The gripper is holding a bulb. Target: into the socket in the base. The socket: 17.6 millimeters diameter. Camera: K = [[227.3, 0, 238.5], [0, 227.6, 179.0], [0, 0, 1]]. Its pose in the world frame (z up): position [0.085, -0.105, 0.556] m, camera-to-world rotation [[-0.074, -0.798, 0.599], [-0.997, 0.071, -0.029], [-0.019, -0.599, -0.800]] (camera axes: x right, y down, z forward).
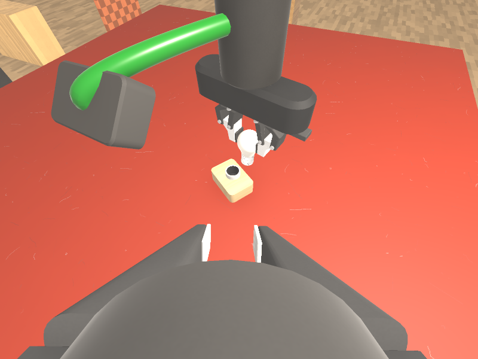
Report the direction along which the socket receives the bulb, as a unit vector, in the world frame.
[0.00, 0.00, -1.00]
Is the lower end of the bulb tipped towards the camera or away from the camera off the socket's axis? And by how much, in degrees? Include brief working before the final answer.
Lower end at [247, 161]
30 mm back along its center line: [248, 144]
If it were straight, that would be at [247, 144]
The difference has a component of 0.2 px towards the camera
At about 0.58 px/mm, that's 0.2 / 0.58 = 0.3 mm
Its tail end leans asin(0.3 / 30) = 1° that way, so its lower end points away from the camera
Final answer: 1° away
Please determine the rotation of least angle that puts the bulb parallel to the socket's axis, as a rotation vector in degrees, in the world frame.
[-3, 1, 0]
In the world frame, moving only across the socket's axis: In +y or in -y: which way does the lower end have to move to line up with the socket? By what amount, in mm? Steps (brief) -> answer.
Move right ≈ -20.0 mm, along [-0.06, -1.00, 0.00]
Move away from the camera ≈ -2.2 mm, along [1.00, -0.06, 0.00]
y: -20.0 × -1.0 + -2.2 × -0.06 = 20.1 mm
Final answer: 20.1 mm +y
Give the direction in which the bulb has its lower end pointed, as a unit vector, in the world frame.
[0.01, 0.05, -1.00]
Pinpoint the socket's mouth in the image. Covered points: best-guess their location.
[232, 170]
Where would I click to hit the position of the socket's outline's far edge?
[232, 165]
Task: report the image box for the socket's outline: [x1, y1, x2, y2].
[226, 165, 239, 175]
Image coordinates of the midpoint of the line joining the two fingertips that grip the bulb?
[249, 144]
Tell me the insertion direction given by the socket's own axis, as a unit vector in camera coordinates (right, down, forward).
[0.02, 0.60, 0.80]
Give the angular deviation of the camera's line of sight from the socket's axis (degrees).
39
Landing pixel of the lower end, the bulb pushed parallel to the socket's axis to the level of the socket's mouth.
[247, 169]
